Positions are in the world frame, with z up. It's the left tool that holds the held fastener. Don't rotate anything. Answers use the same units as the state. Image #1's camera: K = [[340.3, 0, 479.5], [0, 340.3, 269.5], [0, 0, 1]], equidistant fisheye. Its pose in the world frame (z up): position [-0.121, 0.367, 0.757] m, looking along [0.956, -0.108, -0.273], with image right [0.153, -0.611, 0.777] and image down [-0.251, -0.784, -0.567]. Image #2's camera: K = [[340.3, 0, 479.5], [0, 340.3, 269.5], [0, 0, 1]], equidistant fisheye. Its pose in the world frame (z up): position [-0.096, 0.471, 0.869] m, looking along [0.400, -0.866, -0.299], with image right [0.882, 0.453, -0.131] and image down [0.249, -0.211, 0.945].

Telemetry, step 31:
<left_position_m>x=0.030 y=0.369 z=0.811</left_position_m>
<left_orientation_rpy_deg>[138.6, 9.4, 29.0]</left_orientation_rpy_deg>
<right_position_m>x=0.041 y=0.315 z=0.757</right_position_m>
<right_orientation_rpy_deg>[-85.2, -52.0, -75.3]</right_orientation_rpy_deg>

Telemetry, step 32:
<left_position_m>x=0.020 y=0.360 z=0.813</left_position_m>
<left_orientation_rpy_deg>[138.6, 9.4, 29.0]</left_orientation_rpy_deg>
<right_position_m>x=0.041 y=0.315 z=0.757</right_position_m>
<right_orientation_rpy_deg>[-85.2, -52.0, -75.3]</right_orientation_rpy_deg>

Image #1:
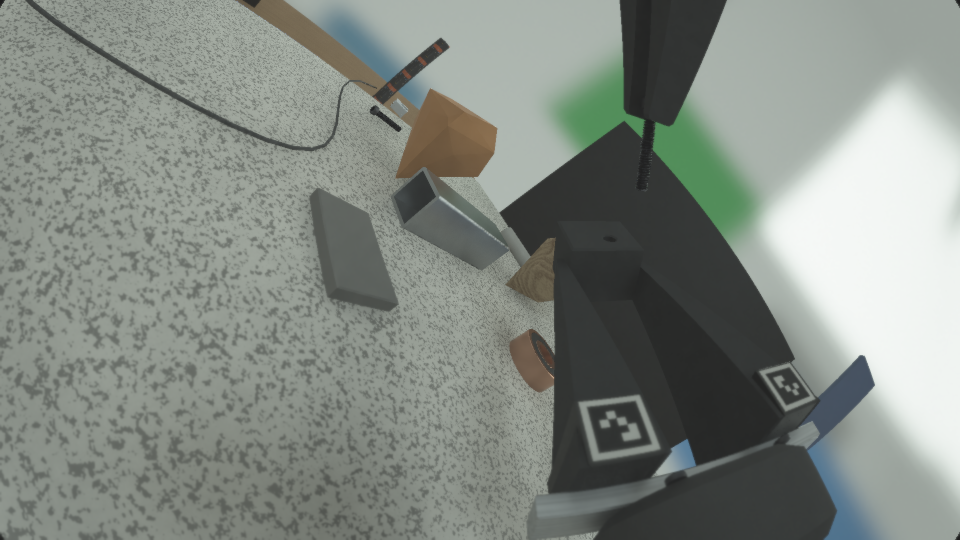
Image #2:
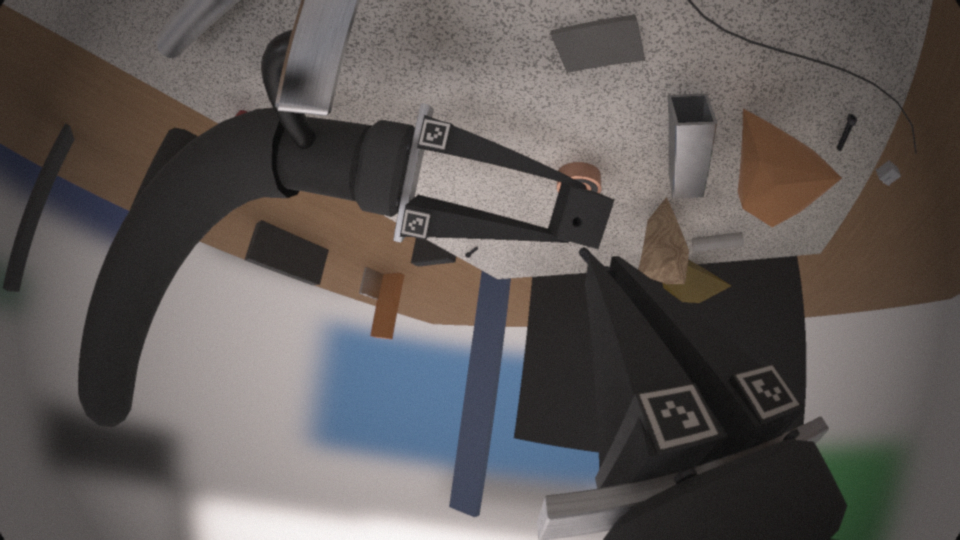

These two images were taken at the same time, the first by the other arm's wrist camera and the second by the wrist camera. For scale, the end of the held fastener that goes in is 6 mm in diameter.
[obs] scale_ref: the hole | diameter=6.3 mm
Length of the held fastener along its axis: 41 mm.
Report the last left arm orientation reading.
[138.6, 9.4, 29.0]
